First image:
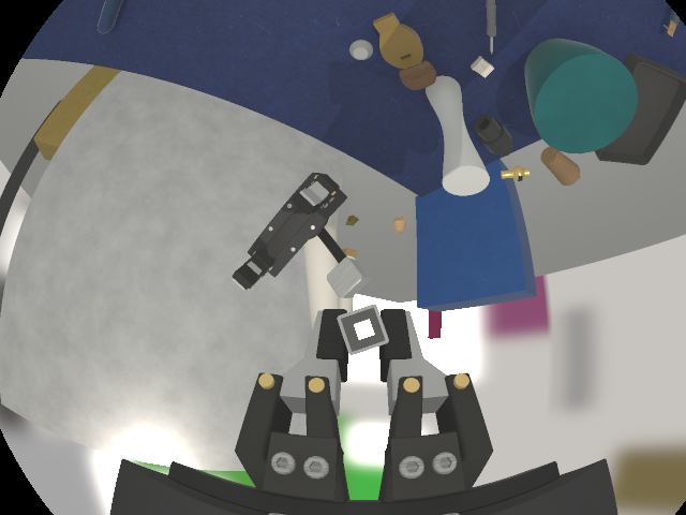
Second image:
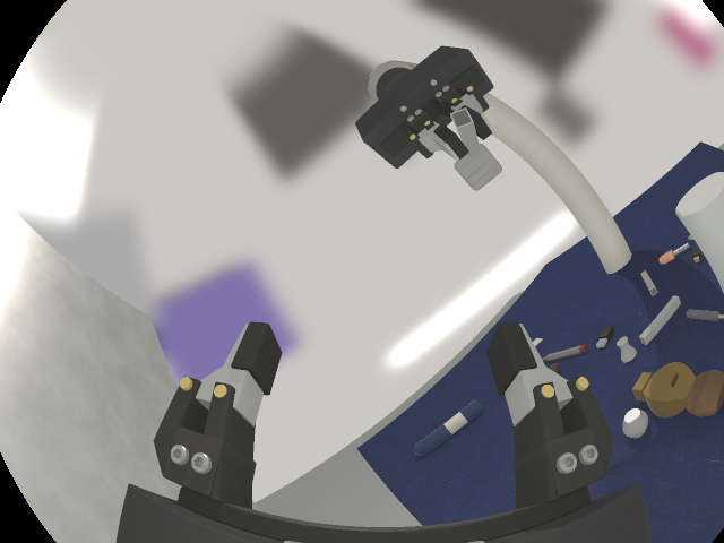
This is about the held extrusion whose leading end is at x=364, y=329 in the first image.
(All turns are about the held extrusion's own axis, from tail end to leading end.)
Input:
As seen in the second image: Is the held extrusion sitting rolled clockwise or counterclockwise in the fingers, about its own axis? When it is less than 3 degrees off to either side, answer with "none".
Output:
clockwise

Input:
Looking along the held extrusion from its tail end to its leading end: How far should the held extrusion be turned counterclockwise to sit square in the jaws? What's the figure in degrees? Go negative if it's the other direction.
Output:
-19

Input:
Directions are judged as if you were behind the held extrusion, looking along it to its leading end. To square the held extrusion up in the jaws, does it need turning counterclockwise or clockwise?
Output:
clockwise
